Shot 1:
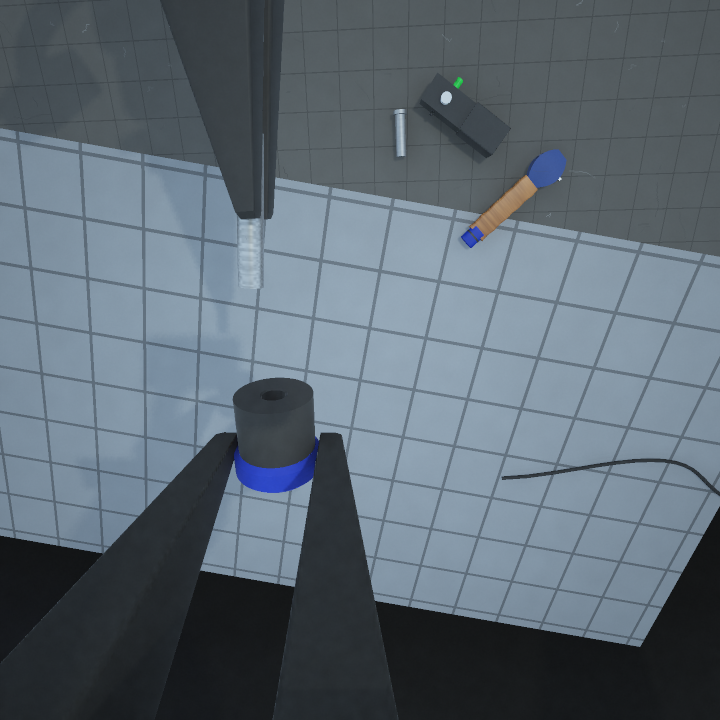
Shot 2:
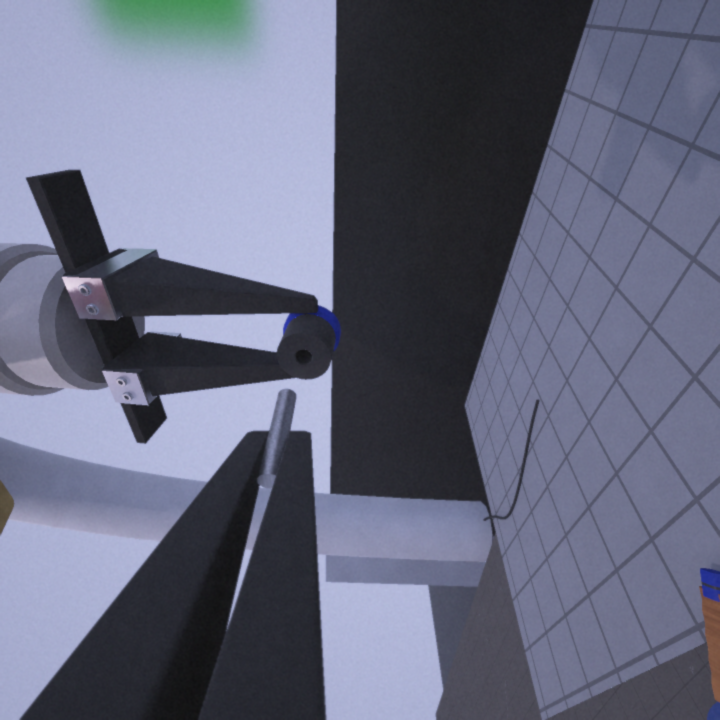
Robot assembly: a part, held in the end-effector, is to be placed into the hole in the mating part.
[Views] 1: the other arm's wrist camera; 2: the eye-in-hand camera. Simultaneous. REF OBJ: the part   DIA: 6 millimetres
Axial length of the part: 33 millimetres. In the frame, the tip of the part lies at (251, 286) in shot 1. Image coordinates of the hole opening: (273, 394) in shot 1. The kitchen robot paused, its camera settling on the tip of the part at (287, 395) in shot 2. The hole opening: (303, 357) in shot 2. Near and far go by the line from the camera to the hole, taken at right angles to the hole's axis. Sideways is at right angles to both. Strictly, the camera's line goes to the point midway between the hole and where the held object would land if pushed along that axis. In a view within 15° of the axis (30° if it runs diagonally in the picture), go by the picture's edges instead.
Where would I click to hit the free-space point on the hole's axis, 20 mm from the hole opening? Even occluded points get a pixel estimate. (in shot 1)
(268, 322)

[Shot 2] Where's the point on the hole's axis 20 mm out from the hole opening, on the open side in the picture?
(293, 388)

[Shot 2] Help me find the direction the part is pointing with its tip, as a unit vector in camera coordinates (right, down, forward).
[-0.01, -0.59, 0.81]

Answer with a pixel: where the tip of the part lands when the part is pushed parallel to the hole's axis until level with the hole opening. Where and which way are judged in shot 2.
(303, 349)

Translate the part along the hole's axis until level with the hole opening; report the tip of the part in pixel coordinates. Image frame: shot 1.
(260, 393)

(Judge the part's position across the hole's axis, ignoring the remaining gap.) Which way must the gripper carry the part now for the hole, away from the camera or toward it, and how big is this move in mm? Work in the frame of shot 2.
Away from the camera, 3.3 mm.

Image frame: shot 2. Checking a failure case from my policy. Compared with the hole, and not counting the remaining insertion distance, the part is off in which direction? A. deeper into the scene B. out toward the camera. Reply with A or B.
B

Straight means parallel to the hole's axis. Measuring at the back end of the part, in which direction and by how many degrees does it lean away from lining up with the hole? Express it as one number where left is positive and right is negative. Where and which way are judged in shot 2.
-5°

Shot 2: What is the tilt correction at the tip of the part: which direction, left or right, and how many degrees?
Right, 5°

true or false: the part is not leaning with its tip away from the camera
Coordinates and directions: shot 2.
true

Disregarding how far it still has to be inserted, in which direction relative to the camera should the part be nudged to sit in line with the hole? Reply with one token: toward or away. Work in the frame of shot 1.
toward

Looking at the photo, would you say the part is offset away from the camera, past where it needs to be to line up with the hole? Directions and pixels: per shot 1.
Yes
